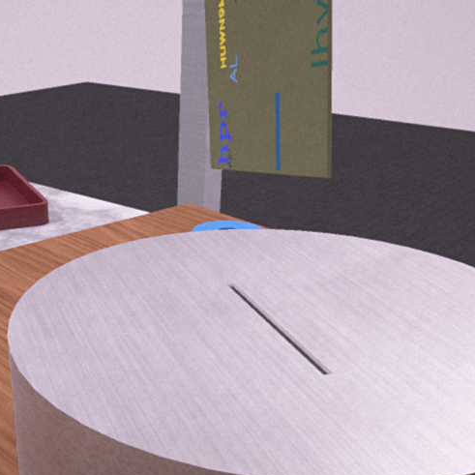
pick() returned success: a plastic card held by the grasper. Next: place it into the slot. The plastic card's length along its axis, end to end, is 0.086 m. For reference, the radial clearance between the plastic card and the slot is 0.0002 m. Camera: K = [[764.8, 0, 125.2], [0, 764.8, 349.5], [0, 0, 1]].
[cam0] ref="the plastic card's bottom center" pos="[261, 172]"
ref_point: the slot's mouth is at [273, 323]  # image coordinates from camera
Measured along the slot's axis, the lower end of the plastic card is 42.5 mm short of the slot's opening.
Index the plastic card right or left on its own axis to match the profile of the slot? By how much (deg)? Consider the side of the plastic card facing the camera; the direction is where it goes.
1° left
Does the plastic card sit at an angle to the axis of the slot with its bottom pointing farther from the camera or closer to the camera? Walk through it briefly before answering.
If it were straight, the plastic card would be seen about 76° from end-on
It's seen about 86° from end-on
Its back end leans 86 - 76 = 10° farther from the camera, so its bottom points closer to the camera
Final answer: Closer
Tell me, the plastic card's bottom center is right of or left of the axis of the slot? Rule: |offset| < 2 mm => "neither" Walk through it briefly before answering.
Bottom at [261, 172], slot at [273, 323]
Gap along the axis ≈ 42.5 mm
Pushed straight in, it lands at [248, 350]
Its miss has a component of 22.7 px left
Scale that way ≈ 4.12 px/mm
Offset = 22.7 / 4.12 = 5.5 mm
Final answer: Left
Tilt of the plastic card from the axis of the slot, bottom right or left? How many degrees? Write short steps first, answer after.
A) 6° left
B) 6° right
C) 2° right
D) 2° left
Bottom at [261, 172]
30 mm back along its center line: [258, 20]
If it were straight, that would be at [273, 19]
The difference has a component of 15.0 px left
At about 5.12 px/mm, that's 15.0 / 5.12 = 2.9 mm
Its back end leans asin(2.9 / 30) = 6° that way, so its bottom points right
Final answer: B
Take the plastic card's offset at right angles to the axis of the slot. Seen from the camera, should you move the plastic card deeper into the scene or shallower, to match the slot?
Deeper
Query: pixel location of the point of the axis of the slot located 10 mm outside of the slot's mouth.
[276, 287]
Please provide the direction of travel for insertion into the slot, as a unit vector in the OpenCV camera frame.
[0.01, 0.89, 0.46]
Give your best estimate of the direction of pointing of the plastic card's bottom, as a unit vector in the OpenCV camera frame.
[0.07, 0.96, 0.28]
